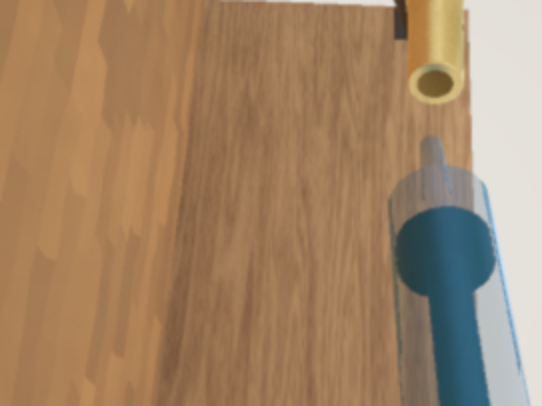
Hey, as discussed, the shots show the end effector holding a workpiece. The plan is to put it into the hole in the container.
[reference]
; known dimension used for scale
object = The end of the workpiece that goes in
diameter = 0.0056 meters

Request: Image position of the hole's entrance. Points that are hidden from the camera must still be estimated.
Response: [435, 84]
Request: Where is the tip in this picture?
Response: [430, 143]
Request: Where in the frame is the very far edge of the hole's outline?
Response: [435, 98]
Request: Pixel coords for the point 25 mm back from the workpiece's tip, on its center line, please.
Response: [440, 223]
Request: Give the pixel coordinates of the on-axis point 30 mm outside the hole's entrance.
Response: [434, 195]
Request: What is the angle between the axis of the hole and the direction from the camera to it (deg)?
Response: 42
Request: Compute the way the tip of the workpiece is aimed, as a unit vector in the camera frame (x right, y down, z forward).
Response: [-0.01, -0.69, 0.72]
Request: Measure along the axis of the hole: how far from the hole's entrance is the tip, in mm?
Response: 8 mm
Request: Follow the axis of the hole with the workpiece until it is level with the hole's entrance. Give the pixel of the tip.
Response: [430, 117]
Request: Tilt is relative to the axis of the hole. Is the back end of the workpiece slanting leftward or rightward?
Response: It slants rightward.
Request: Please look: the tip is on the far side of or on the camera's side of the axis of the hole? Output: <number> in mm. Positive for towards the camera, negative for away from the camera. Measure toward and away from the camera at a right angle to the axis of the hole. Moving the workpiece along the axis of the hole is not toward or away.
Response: -9
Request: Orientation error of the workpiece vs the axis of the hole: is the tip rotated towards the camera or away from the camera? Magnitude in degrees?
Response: 9° away
